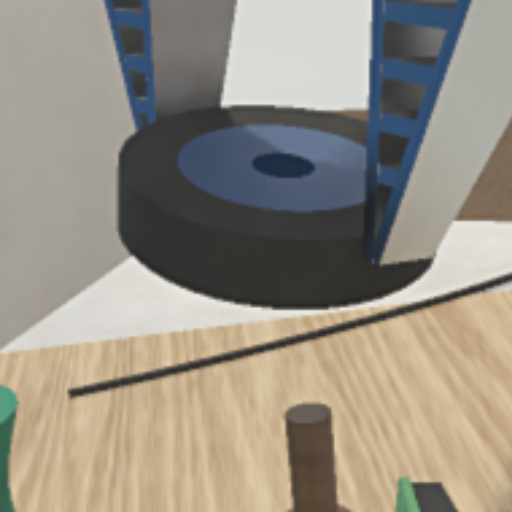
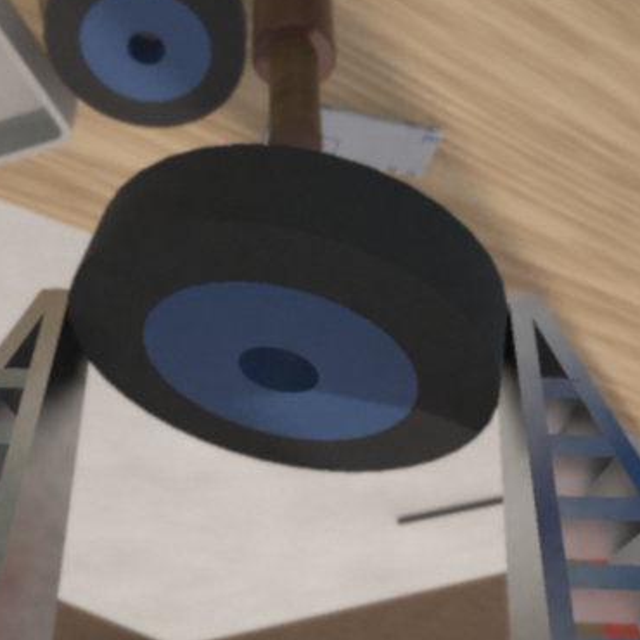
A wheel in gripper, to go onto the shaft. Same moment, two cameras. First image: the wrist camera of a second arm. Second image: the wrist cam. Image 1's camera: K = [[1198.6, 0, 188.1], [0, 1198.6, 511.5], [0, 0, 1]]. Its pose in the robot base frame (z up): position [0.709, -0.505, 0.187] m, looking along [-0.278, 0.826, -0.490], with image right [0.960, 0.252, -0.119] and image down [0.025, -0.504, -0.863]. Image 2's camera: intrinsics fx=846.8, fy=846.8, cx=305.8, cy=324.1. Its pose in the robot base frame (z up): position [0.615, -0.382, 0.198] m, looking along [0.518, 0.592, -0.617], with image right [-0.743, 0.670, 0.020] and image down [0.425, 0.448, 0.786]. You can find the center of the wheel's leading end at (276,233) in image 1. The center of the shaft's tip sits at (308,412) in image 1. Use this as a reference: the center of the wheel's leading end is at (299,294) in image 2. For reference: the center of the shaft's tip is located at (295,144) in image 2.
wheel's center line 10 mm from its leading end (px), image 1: (282,173)
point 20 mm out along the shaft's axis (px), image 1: (299,302)
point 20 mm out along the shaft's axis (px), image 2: (297,240)
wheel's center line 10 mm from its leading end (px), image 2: (280,361)
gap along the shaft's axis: 32 mm
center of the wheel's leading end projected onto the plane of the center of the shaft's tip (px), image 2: (295,125)
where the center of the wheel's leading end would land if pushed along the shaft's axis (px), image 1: (291,418)
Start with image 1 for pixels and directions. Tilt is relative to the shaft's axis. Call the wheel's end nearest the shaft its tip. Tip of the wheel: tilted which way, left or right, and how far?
10° to the left
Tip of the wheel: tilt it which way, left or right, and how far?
10° to the right
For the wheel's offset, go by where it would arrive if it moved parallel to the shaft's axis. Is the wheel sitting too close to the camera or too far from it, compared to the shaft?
Too close
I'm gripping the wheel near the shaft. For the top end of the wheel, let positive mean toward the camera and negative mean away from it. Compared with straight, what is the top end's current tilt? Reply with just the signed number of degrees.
9
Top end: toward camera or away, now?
toward
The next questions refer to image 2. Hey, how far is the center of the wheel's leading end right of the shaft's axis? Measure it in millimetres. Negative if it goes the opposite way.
0
